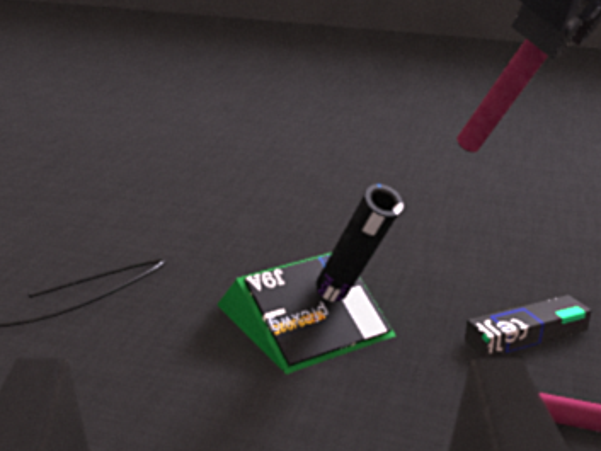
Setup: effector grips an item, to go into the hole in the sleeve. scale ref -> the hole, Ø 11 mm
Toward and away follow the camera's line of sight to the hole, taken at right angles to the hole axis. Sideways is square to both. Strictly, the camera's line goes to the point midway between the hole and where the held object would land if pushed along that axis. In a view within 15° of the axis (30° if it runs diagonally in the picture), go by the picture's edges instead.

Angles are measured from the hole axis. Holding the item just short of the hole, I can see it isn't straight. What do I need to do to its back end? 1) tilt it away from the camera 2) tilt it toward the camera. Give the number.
2

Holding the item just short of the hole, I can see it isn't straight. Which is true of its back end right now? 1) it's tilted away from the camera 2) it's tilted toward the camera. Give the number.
1

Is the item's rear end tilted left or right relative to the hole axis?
right

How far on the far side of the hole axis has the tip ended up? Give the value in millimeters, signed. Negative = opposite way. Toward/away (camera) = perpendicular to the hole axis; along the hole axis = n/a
29

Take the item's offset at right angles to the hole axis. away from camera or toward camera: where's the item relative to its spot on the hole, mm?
away from camera, 29 mm
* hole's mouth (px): (384, 199)
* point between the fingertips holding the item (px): (548, 33)
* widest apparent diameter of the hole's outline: 26 px
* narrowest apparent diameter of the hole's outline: 18 px
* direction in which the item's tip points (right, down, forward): [-0.38, 0.70, 0.60]

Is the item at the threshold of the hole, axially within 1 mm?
no
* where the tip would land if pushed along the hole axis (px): (442, 181)
